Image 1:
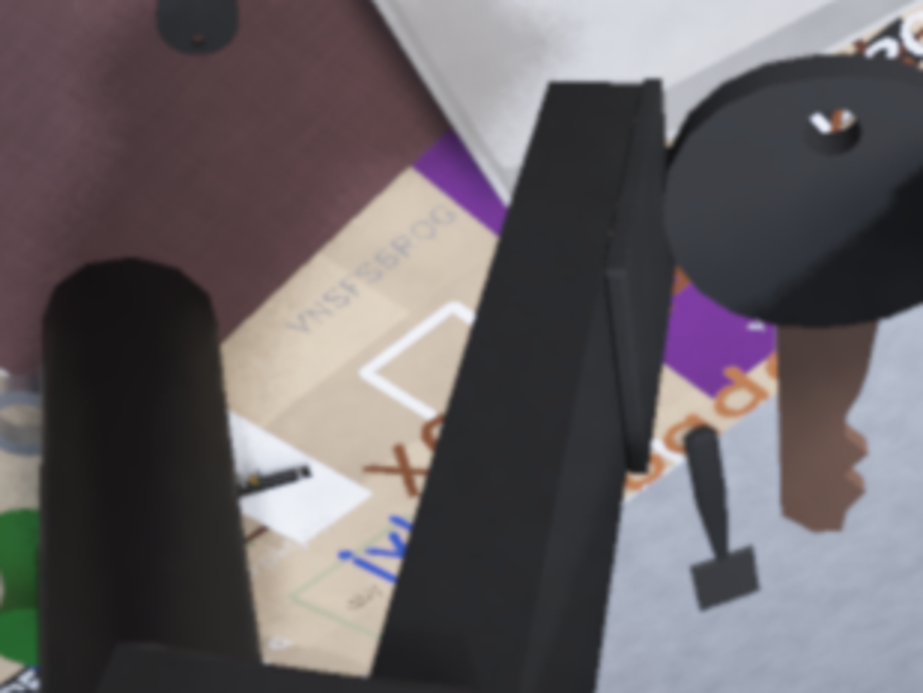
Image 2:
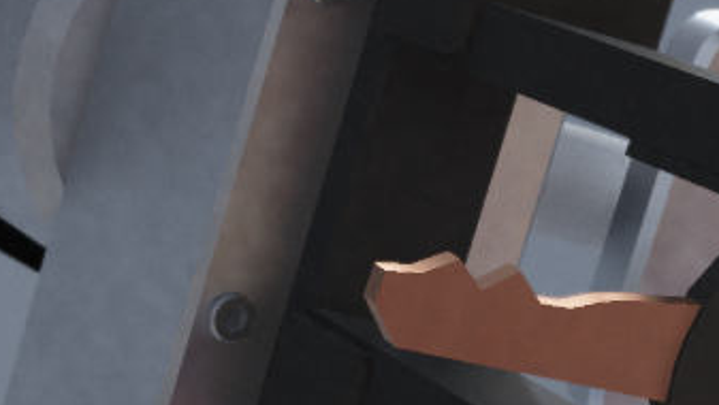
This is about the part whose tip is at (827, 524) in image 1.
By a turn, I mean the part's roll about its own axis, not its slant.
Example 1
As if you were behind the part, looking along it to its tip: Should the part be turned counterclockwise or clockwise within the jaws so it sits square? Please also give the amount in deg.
5 degrees clockwise
